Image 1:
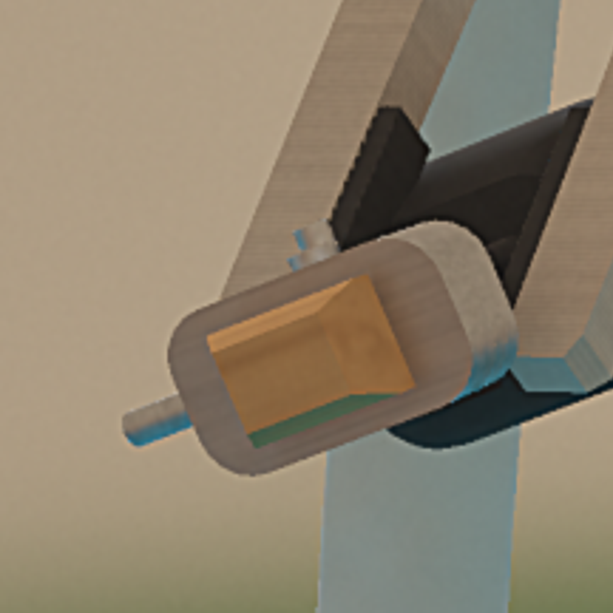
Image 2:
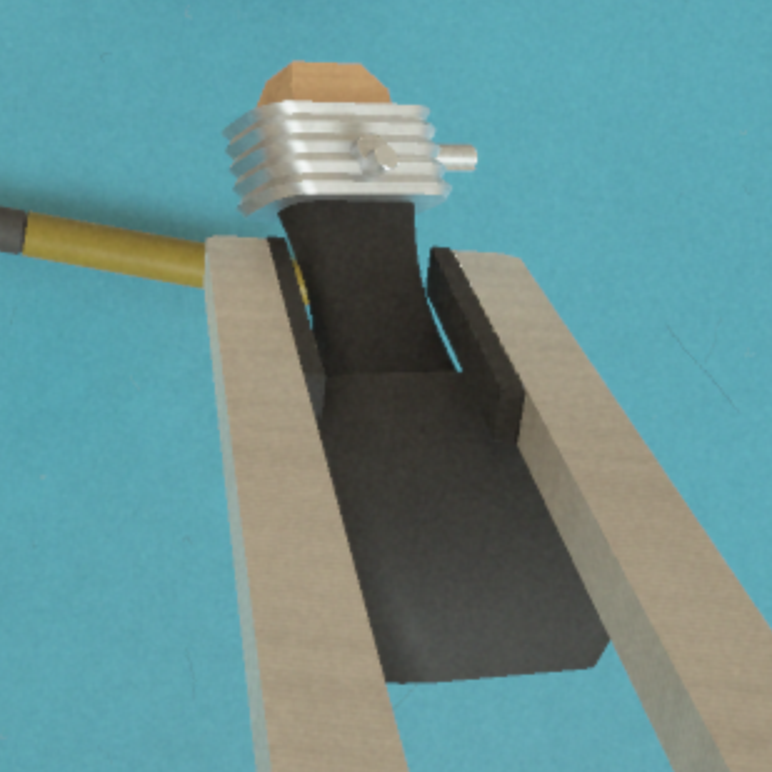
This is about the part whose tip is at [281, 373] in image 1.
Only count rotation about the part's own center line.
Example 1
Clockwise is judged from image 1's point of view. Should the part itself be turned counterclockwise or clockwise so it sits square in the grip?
clockwise
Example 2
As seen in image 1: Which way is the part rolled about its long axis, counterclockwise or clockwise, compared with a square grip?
counterclockwise
